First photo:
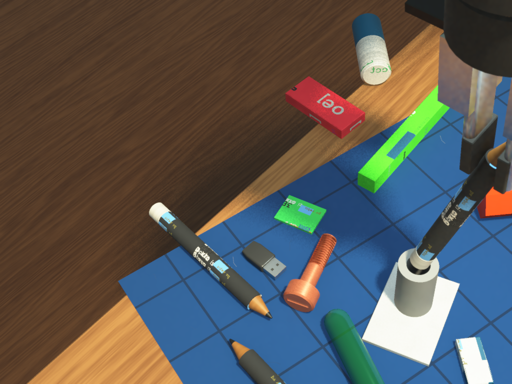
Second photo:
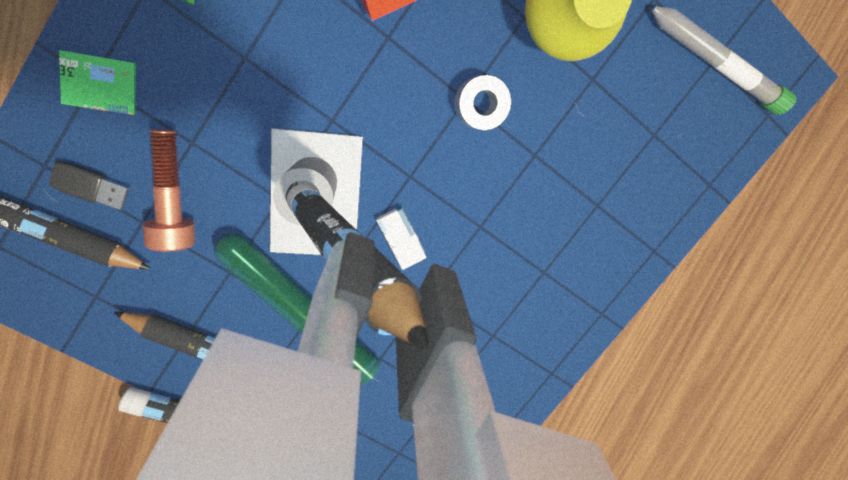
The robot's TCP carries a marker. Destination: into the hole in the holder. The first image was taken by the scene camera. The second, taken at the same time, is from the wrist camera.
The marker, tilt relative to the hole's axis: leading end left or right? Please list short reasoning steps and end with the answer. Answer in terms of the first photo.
Leading end at (419, 260)
50 mm back along its center line: (449, 221)
If it were straight, that would be at (426, 212)
The difference has a component of 24.1 px right
At about 1.79 px/mm, that's 24.1 / 1.79 = 13.5 mm
Its back end leans asin(13.5 / 50) = 16° that way, so its leading end points left
Final answer: Left

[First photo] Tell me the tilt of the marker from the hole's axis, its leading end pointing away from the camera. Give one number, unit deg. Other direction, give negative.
3
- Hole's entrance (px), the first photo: (418, 264)
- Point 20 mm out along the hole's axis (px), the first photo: (421, 247)
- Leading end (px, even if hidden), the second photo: (302, 199)
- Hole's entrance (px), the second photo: (303, 197)
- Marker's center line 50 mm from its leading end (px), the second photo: (328, 229)
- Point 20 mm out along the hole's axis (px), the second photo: (297, 207)
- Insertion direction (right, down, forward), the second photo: [-0.13, -0.28, 0.95]
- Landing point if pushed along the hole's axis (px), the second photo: (303, 197)
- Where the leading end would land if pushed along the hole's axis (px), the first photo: (418, 264)
